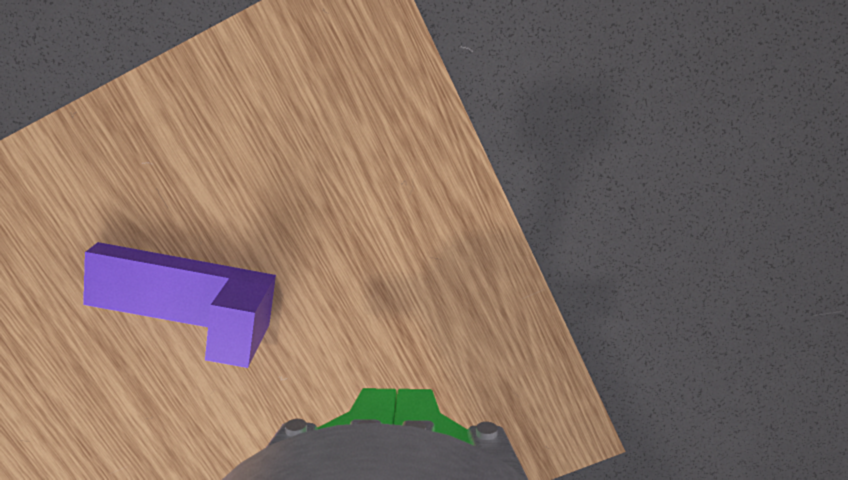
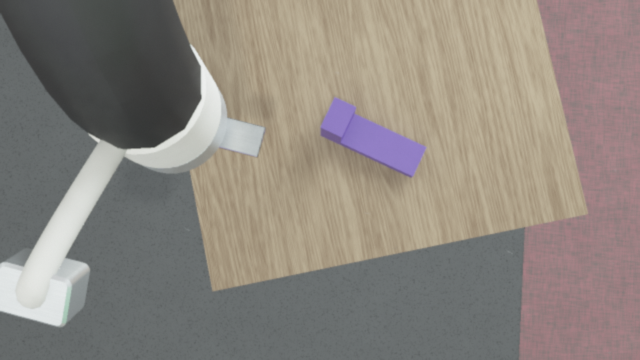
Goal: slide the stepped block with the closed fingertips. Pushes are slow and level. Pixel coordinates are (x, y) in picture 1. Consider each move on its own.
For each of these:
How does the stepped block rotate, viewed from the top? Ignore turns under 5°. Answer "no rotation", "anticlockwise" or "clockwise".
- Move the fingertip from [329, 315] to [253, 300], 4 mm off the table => no rotation
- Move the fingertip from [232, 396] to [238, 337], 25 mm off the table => anticlockwise
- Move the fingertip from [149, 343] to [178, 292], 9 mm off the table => clockwise
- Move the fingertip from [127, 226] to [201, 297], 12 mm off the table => anticlockwise
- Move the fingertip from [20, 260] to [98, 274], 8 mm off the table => no rotation
